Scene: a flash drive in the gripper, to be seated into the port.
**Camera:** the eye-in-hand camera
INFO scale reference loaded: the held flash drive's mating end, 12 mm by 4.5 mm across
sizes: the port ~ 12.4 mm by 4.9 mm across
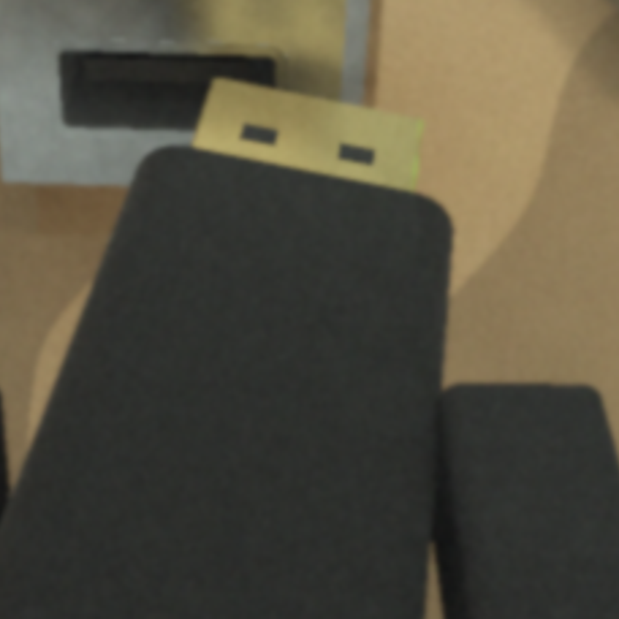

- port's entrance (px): (167, 91)
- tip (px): (311, 131)
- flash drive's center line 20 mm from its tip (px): (267, 329)
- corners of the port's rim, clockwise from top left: (57, 49), (276, 55), (273, 133), (61, 127)
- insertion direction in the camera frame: [0.04, -0.62, 0.78]
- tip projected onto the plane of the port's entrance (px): (311, 111)
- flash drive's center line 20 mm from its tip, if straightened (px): (311, 334)

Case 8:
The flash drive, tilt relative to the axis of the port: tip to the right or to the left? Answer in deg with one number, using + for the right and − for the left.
6

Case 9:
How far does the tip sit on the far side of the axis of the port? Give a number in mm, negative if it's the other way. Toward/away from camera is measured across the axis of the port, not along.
0.6

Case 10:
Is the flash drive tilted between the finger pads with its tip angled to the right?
yes

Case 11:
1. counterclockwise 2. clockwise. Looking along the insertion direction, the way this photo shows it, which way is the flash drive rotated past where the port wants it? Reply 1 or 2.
2

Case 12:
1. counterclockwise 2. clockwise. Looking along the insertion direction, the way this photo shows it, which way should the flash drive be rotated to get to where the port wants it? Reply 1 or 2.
1

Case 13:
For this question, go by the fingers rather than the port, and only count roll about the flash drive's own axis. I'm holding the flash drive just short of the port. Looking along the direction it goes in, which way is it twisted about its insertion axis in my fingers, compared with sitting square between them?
Clockwise

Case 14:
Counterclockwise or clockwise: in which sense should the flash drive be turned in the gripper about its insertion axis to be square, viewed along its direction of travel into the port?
Counterclockwise
